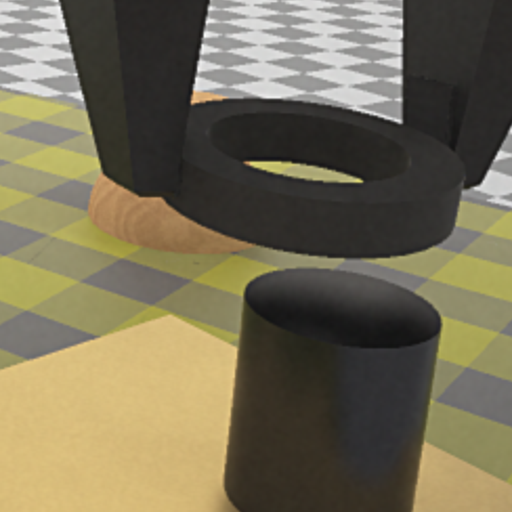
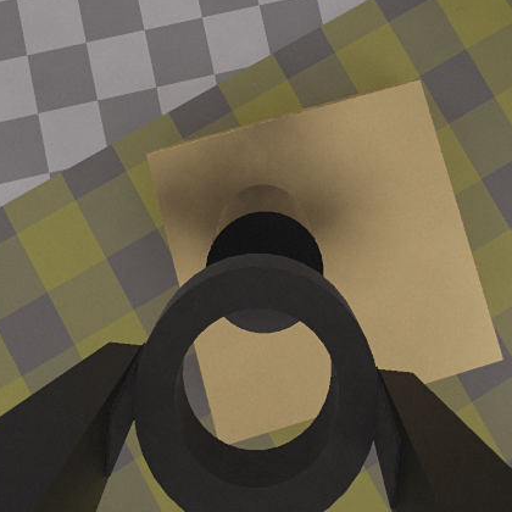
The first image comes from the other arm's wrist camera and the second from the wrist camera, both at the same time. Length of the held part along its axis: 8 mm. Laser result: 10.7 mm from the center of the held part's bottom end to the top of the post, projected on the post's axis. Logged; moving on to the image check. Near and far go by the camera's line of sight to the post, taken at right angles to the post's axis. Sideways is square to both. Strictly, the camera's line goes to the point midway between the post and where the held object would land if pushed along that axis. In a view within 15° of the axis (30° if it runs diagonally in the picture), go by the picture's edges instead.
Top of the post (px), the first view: (340, 305)
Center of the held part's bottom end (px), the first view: (298, 196)
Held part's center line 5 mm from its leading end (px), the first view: (304, 164)
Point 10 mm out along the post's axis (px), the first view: (350, 236)
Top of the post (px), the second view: (264, 271)
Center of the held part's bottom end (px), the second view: (257, 368)
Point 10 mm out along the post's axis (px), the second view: (265, 292)
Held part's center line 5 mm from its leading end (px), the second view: (257, 385)
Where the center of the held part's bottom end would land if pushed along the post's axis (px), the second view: (257, 336)
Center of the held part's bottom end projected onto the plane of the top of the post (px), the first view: (290, 266)
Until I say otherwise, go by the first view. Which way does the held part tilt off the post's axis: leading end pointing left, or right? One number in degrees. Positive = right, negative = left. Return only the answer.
-2
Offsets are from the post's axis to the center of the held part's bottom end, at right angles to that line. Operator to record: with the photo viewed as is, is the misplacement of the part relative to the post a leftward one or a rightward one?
Leftward
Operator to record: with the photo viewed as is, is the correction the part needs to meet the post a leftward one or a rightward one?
Rightward
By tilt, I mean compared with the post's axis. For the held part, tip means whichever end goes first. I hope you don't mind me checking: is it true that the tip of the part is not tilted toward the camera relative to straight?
Yes
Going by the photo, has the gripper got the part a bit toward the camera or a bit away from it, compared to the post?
A bit away from the camera, 11.1 mm.
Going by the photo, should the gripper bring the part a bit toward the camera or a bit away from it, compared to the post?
A bit toward the camera, 11.1 mm.
